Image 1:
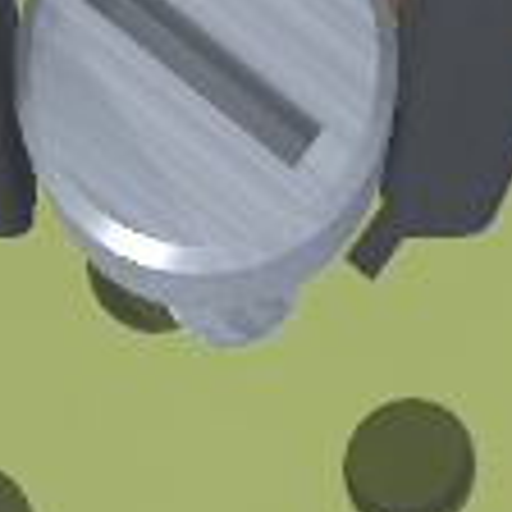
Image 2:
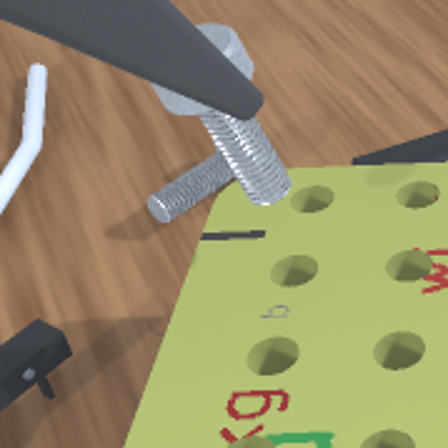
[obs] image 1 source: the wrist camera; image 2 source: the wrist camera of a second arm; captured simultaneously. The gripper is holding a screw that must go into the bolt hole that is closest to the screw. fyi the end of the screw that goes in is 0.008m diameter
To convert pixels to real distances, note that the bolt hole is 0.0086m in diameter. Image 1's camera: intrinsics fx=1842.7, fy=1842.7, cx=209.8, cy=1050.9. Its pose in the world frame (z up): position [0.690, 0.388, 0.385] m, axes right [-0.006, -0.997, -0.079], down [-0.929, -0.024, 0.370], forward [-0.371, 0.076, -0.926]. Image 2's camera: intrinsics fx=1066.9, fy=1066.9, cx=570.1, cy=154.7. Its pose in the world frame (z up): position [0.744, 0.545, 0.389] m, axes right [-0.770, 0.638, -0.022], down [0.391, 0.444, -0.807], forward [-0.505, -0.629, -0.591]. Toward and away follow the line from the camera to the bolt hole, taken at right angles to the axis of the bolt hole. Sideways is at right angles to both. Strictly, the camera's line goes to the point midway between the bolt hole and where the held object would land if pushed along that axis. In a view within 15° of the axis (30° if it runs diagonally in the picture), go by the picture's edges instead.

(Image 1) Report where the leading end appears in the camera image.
x=230, y=277
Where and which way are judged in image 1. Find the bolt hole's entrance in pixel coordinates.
x=154, y=260
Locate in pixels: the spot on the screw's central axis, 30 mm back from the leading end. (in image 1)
x=205, y=80
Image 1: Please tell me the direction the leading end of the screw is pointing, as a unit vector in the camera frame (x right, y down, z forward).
[0.04, -0.15, 0.99]
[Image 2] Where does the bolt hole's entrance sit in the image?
x=294, y=270
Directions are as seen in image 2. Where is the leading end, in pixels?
x=271, y=190
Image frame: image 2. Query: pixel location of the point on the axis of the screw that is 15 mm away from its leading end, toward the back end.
x=234, y=128
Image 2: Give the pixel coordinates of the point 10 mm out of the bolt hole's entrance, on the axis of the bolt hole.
x=284, y=228
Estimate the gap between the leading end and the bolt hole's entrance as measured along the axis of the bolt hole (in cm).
1.43 cm
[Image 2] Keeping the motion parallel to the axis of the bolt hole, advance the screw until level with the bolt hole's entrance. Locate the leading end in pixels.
x=285, y=251
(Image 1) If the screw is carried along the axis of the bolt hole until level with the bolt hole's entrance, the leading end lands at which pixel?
x=245, y=281
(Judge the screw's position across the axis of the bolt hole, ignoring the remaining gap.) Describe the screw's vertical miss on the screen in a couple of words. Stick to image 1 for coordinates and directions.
Too far down
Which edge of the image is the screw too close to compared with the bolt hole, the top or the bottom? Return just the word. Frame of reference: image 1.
bottom
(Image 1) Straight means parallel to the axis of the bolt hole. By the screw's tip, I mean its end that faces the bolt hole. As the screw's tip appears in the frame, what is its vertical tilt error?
Tip tilted down
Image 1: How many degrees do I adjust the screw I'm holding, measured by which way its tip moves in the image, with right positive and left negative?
2°
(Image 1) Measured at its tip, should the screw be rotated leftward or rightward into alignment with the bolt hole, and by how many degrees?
Rightward, 2°
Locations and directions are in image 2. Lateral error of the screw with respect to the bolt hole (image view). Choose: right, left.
Left
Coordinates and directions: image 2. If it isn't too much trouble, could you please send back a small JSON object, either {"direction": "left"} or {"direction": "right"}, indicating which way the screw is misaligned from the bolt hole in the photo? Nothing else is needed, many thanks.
{"direction": "left"}
